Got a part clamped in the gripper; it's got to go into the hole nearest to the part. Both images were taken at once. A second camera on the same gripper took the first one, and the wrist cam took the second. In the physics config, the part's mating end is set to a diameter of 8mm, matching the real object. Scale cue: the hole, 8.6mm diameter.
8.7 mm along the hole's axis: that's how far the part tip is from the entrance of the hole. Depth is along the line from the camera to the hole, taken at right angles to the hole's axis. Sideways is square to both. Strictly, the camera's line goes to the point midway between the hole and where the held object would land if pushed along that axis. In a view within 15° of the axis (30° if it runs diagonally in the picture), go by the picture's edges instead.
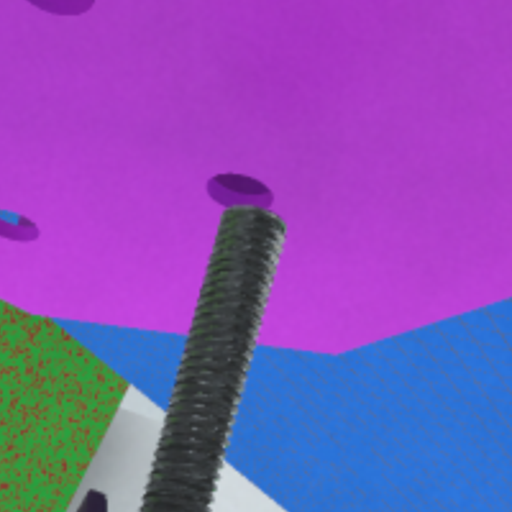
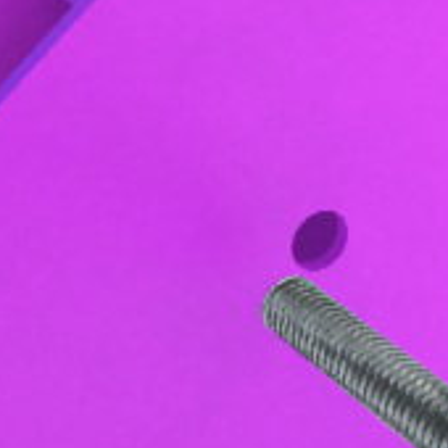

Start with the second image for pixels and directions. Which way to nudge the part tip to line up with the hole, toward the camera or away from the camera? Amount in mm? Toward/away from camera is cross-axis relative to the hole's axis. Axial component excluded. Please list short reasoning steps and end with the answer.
The second image: tip at (286, 302), hole at (320, 241)
The first image: tip at (255, 220), hole at (239, 193)
Let g be the gap along the axis, d the offset away from the second image's camera, and s the offset downward in the second image
s ≈ 8.7 mm
In the second image it looks 1.3 mm out along the axis: 0.66 g + 0.75 d - 0.03 s = 1.3
In the first image it looks 2.5 mm across the axis (right is positive): -0.95 d - 0.31 s = 2.5
Solving: g = 8.6 mm, d = -5.5 mm
Answer: away, 5.5 mm
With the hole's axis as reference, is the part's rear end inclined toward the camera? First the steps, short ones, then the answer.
Tip at (286, 302)
30 mm back along its center line: (437, 421)
If it were straight, that would be at (426, 424)
The difference has a component of 7.1 px away from the camera
At about 5.92 px/mm, that's 7.1 / 5.92 = 1.2 mm
Its rear end leans asin(1.2 / 30) = 2° that way, so its tip points toward the camera
Answer: no
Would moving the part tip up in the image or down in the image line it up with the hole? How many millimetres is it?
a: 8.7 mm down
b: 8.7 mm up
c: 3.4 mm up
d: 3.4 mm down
b
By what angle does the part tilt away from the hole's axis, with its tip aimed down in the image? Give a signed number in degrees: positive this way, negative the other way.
2
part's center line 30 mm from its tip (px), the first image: (187, 463)
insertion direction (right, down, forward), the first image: [0.24, -0.94, 0.25]
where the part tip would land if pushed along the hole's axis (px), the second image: (251, 272)
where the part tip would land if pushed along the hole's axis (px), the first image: (271, 154)
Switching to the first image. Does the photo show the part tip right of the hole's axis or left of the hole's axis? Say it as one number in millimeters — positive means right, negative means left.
2.6
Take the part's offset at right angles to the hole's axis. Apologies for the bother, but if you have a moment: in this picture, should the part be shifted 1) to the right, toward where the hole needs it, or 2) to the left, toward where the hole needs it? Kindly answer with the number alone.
2
